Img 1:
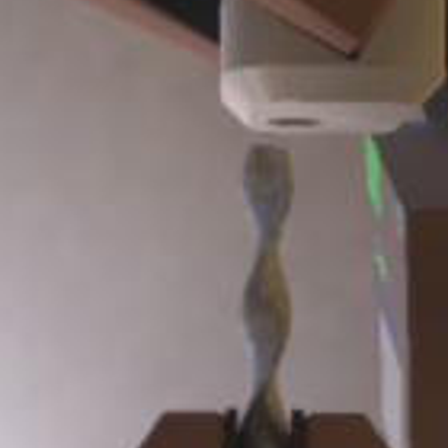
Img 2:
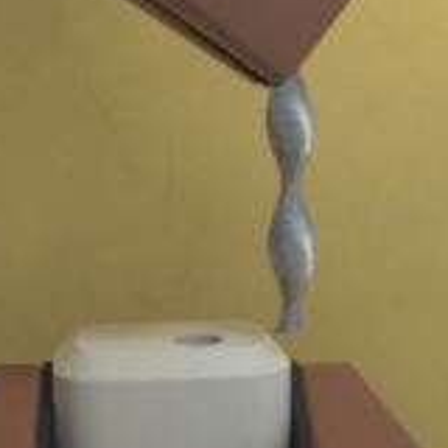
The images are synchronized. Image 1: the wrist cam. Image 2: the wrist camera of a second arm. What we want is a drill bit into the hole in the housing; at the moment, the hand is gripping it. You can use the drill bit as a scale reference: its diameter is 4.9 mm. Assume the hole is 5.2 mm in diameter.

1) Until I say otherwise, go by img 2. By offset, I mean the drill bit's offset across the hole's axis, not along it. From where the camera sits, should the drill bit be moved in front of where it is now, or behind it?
behind
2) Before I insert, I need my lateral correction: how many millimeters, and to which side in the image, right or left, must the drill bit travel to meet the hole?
9.6 mm, left
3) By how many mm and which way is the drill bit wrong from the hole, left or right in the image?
9.6 mm right
